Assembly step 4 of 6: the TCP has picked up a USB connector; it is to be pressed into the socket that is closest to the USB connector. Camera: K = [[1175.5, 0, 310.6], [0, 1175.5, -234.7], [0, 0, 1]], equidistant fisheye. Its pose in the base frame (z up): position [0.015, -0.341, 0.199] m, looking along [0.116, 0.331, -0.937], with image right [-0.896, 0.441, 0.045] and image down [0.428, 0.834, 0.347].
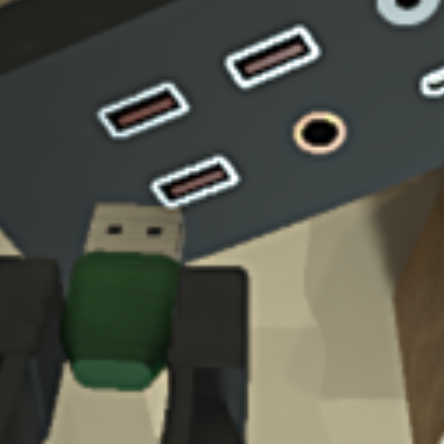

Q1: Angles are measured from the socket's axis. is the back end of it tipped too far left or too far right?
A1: left
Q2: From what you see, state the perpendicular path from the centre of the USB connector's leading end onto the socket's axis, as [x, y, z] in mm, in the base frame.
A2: [3.0, 1.7, 0.0]
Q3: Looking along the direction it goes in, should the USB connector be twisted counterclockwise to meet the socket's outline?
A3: Yes.
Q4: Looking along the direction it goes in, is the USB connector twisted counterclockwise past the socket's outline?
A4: No.
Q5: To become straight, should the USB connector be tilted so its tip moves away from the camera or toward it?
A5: It should be tilted so its tip moves toward the camera.
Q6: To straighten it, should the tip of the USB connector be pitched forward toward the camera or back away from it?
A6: The tip should be pitched forward toward the camera.
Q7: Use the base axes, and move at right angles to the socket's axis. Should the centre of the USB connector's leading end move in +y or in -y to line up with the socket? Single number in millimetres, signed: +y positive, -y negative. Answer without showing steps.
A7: +1.7
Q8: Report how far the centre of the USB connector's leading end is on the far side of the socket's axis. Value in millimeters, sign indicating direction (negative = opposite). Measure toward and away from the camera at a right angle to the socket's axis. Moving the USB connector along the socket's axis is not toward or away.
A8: -3.1
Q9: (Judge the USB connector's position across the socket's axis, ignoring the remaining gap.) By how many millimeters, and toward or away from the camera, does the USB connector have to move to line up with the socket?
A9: 3.1 mm away from the camera.
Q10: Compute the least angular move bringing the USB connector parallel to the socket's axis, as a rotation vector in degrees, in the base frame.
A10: [-4, 0, 0]
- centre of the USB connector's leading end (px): (140, 217)
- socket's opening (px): (142, 111)
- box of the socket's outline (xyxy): [102, 86, 184, 134]
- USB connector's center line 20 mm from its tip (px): (122, 315)
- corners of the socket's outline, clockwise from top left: (102, 113), (169, 86), (184, 108), (117, 134)
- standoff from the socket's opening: 28.2 mm
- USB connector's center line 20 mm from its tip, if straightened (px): (129, 322)
